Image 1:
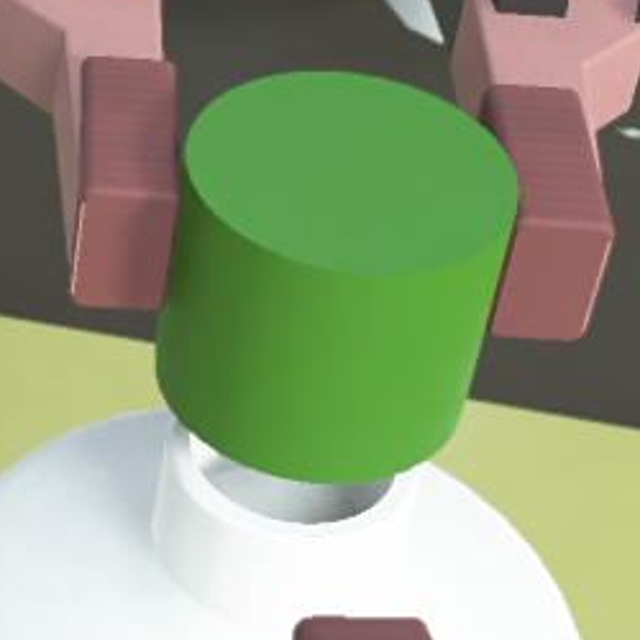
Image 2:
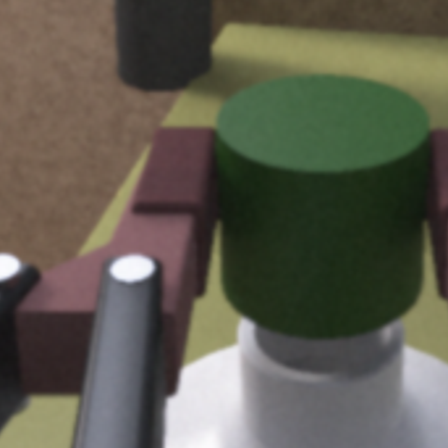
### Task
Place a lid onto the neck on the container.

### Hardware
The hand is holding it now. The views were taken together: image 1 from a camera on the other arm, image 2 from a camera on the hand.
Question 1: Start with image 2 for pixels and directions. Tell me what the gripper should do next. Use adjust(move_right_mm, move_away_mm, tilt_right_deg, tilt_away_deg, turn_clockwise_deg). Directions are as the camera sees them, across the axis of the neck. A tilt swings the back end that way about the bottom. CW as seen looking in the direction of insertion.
adjust(0.0, 0.5, 0, 0, 0)
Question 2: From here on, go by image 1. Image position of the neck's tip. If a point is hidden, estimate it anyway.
(293, 449)
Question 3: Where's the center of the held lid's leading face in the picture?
(307, 377)
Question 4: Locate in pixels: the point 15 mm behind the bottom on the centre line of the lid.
(331, 259)
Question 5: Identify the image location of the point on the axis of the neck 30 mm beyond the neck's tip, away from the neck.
(342, 216)
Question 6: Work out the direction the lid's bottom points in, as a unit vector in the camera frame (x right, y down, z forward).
[-0.03, 0.76, 0.65]
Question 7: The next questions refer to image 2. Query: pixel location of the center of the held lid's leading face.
(321, 277)
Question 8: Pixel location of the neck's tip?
(321, 328)
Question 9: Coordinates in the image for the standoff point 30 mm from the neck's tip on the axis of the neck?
(322, 150)
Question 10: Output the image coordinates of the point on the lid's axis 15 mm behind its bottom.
(322, 187)
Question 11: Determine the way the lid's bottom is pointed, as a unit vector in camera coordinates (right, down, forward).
[-0.01, 0.94, 0.33]
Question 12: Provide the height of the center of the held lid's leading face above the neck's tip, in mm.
9.4 mm
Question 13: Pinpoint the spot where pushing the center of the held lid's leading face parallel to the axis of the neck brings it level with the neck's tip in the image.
(321, 330)
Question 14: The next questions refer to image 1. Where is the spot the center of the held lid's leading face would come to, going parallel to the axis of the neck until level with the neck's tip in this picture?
(293, 446)
